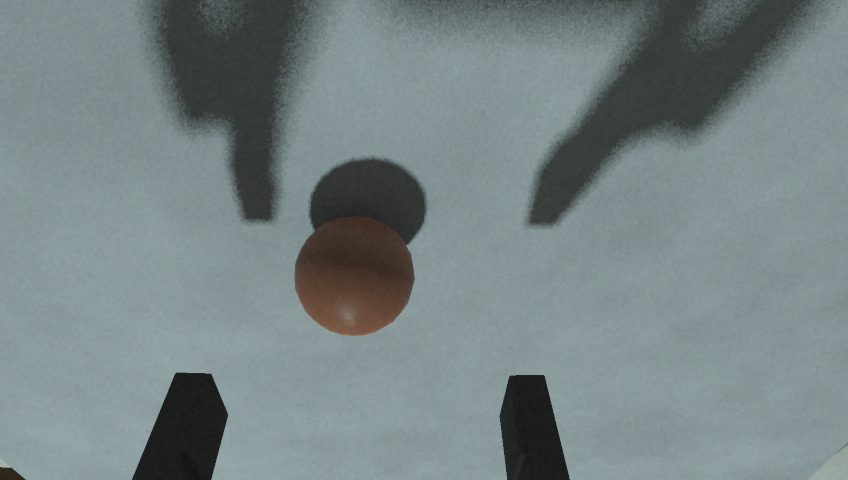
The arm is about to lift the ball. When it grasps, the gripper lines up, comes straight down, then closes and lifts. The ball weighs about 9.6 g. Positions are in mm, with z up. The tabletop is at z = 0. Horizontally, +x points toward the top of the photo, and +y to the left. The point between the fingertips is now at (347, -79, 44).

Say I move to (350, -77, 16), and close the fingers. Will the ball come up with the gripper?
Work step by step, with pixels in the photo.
Open fingertips: (233, 293) and (482, 296)
Their height above the table: 16 mm
Way in: clear.
The fingers overlap it by 15 mm from their tips.
Width at the pads: 30 mm
Once gripped, the pads press on it head-on.
Weight: about 9.6 g
Center of mass: (355, 275), 7 mm horizontally from the middle of where it's gripped
The pads can hold that.
Answer: Yes.

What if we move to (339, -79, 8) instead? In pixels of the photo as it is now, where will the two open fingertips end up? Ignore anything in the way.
(258, 298) and (487, 300)

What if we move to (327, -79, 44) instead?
(239, 434) and (496, 434)

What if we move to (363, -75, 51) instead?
(174, 380) and (494, 382)

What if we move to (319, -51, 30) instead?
(159, 401) and (394, 402)

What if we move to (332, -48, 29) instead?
(133, 373) and (380, 375)

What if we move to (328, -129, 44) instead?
(428, 429) and (684, 430)
